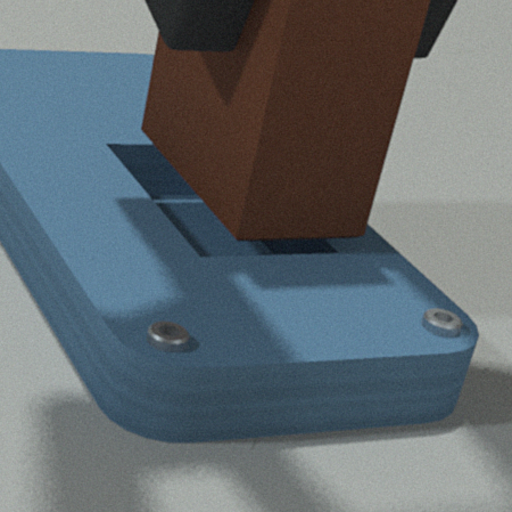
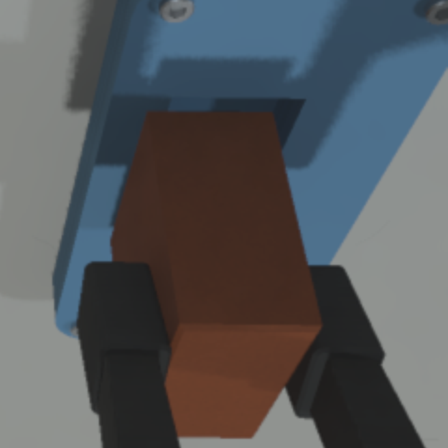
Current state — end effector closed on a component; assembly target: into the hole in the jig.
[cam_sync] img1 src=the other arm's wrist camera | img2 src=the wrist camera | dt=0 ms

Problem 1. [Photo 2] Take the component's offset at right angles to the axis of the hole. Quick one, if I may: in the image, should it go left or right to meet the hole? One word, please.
right
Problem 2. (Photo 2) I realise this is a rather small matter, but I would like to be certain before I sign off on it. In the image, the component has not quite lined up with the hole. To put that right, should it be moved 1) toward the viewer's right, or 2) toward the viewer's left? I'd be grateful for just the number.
1
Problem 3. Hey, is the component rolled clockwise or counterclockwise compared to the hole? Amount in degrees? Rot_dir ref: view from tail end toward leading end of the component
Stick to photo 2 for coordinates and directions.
0 deg
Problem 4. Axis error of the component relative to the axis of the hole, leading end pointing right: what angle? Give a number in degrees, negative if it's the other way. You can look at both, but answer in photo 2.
-1
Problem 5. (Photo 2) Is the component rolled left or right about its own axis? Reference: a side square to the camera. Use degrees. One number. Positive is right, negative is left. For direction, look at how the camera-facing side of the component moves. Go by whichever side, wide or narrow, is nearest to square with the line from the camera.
18
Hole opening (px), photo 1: (215, 195)
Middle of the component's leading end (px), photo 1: (245, 184)
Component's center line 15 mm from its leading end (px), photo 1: (268, 79)
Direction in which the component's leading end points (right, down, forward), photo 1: [-0.15, 0.86, 0.49]
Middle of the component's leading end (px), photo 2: (184, 177)
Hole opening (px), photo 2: (211, 169)
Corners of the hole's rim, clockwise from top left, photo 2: (172, 97), (306, 98), (244, 231), (129, 229)
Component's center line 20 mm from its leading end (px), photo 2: (202, 283)
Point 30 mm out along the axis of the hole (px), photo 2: (239, 333)
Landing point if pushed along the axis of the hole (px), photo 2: (183, 170)
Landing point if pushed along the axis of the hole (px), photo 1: (243, 194)
